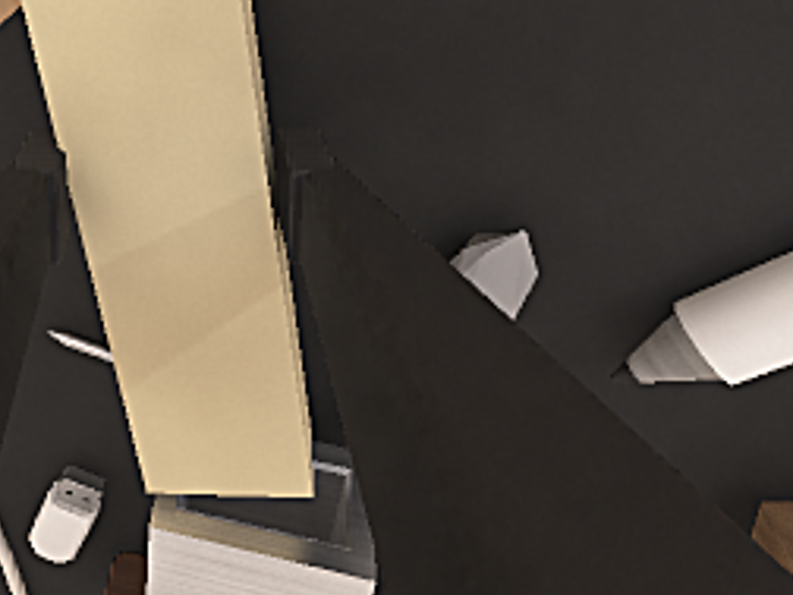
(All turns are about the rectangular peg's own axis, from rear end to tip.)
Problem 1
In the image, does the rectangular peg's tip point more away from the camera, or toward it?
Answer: Away
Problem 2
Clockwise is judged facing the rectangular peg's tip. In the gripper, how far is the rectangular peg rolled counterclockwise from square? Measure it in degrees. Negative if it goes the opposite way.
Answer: 8
